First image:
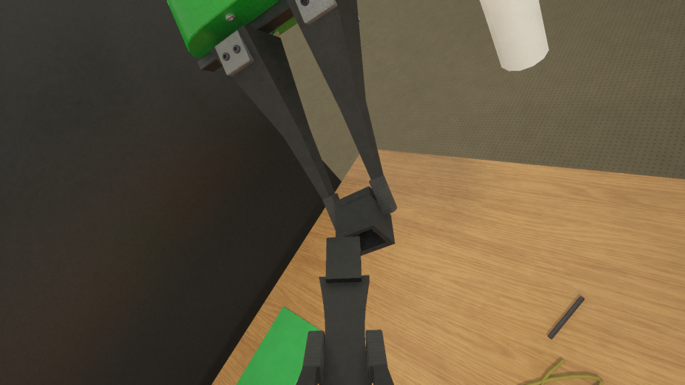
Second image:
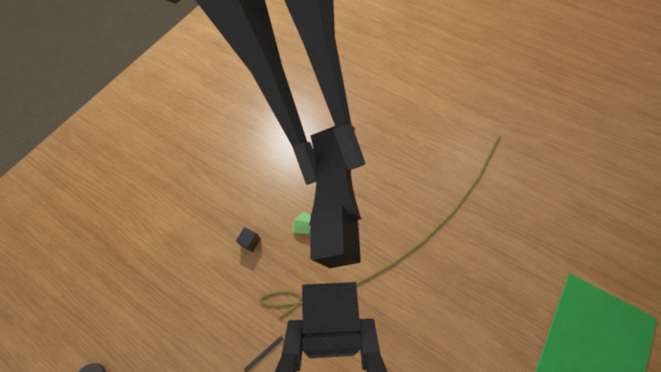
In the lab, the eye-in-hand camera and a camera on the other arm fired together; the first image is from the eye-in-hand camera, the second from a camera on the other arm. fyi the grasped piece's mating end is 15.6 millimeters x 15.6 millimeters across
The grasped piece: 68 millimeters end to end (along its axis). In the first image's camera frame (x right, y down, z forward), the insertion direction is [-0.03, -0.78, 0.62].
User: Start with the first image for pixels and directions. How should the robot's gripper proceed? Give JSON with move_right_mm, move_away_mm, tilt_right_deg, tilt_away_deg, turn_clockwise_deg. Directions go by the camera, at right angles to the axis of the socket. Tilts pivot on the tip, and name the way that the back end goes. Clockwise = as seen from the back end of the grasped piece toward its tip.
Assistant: {"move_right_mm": 11.0, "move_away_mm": 11.8, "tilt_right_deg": 1, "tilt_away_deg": -1, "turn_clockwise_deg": -31}
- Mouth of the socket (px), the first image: (365, 241)
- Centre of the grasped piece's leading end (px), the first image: (344, 244)
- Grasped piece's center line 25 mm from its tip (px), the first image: (344, 294)
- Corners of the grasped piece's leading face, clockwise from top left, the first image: (327, 237), (358, 236), (359, 251), (330, 252)
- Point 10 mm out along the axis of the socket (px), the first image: (367, 259)
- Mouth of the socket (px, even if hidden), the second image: (328, 289)
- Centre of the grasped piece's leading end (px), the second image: (336, 261)
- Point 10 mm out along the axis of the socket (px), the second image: (327, 267)
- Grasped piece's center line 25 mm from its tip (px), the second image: (334, 207)
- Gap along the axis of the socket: 8 mm
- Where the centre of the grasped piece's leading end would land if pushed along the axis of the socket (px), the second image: (337, 280)
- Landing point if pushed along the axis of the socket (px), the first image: (343, 231)
